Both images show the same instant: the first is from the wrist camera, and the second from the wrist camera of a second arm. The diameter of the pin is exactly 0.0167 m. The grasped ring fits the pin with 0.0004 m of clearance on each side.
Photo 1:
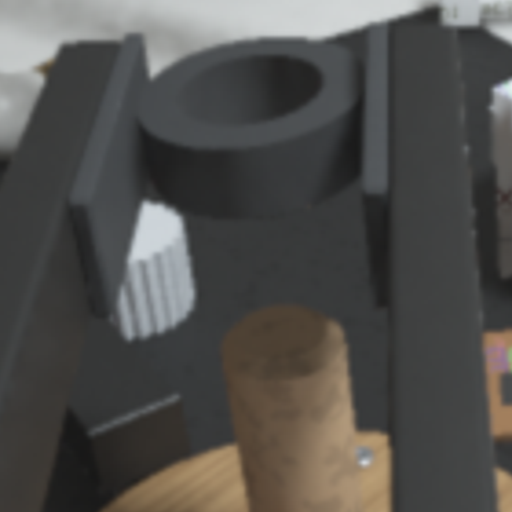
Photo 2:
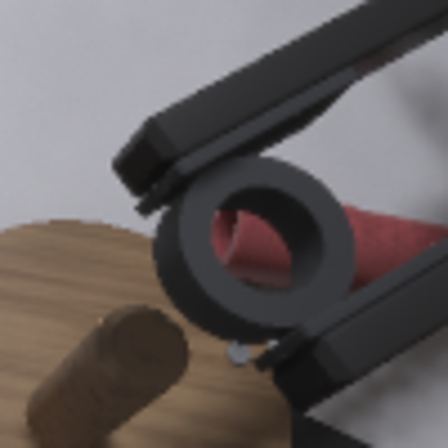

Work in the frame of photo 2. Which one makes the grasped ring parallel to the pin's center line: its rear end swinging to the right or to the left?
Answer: Left
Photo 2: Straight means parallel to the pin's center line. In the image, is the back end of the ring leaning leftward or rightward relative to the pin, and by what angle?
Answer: Rightward, 3°
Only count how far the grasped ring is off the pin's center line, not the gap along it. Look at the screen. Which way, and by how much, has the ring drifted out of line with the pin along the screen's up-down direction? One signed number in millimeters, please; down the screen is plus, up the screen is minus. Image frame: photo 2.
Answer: -3.8 mm
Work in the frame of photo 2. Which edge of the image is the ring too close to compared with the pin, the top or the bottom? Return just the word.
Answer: top
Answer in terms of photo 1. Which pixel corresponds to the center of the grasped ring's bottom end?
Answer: (262, 158)
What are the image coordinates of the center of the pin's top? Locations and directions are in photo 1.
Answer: (280, 331)
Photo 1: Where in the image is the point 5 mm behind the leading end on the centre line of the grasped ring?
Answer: (256, 121)
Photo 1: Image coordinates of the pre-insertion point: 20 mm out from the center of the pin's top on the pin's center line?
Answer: (264, 202)
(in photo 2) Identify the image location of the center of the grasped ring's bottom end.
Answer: (237, 261)
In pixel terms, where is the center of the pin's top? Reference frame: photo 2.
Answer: (146, 345)
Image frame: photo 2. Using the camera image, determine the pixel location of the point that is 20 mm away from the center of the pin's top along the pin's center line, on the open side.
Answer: (191, 305)
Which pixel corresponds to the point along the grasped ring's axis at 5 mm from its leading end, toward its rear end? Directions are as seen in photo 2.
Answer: (253, 250)
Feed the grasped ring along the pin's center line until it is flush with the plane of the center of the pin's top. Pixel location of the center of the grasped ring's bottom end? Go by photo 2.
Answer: (166, 324)
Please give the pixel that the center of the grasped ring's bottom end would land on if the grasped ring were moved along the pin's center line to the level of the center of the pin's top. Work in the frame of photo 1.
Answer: (287, 355)
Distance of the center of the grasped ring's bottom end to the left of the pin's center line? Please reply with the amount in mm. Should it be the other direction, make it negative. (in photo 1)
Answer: -0.5
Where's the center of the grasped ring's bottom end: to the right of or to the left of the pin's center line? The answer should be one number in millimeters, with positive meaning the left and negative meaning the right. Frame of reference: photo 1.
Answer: -0.5
